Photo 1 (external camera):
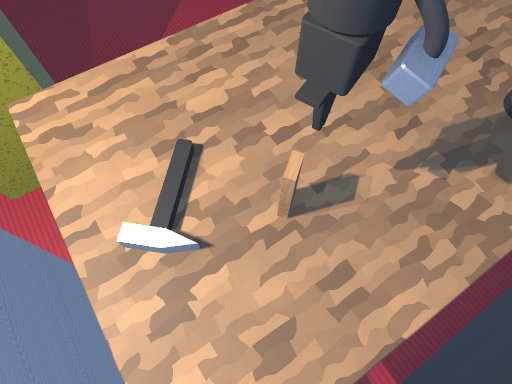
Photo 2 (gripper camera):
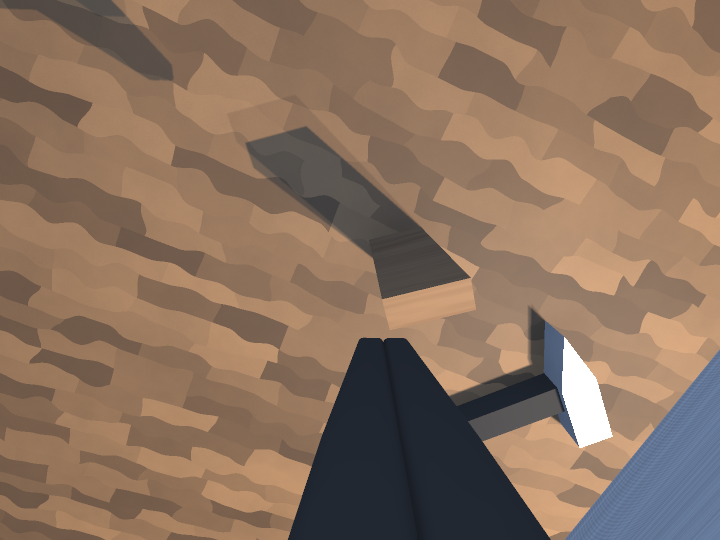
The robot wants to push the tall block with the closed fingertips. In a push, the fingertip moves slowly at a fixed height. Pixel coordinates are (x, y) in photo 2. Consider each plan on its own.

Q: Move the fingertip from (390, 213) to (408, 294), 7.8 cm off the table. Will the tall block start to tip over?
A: Yes

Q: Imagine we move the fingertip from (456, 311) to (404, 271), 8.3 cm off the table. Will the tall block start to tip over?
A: Yes
